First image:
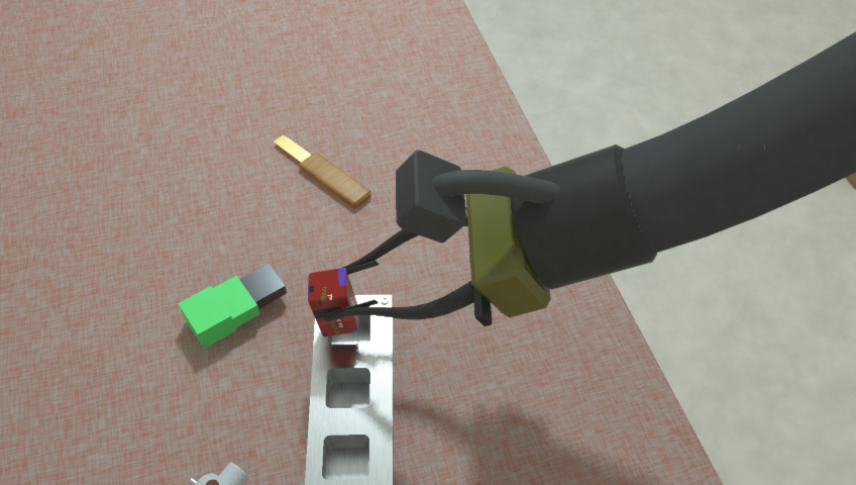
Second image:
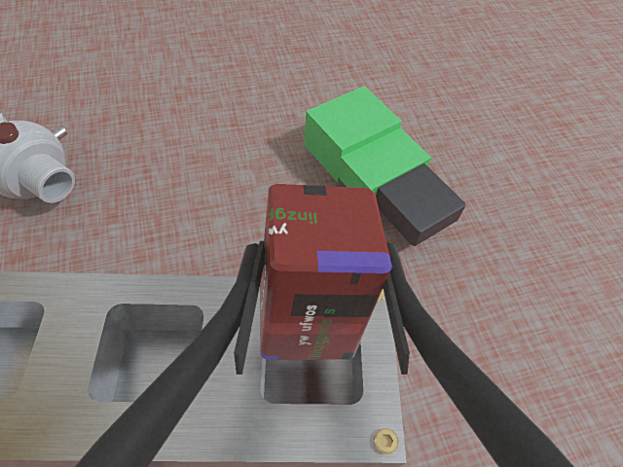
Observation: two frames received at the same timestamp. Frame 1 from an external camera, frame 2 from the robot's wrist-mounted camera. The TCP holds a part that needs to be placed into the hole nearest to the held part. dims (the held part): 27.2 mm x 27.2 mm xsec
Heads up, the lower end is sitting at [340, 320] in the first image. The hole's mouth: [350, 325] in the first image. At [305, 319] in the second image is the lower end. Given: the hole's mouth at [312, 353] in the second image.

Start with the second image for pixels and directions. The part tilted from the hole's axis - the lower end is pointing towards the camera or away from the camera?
Towards
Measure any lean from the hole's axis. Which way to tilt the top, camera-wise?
Toward the camera.
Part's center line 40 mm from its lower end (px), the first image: [327, 286]
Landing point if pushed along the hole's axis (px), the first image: [342, 328]
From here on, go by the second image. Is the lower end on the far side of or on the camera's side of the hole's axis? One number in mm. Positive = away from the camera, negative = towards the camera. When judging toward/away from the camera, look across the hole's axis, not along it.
5.6
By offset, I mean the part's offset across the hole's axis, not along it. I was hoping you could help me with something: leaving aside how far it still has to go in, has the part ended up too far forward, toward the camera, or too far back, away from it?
back
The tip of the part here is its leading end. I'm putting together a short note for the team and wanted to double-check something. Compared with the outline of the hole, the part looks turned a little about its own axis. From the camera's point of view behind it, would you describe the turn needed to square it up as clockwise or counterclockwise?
Clockwise
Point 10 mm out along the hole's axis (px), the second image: [313, 341]
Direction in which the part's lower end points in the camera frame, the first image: [0.14, 0.65, 0.74]
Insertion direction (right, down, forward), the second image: [-0.05, 0.55, 0.84]
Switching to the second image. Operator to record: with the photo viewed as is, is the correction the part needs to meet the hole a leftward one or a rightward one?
Rightward
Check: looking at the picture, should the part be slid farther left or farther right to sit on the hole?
Farther right
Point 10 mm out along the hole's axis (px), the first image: [349, 318]
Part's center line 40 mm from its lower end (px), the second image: [325, 230]
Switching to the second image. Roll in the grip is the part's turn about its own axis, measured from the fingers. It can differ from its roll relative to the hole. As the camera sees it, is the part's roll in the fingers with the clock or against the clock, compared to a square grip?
against the clock
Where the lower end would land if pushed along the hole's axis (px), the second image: [303, 335]
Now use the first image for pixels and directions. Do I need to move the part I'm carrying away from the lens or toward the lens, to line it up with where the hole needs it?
I need to move it away from the lens.
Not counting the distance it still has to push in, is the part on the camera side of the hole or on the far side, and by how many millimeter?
On the camera side, 1.8 mm.
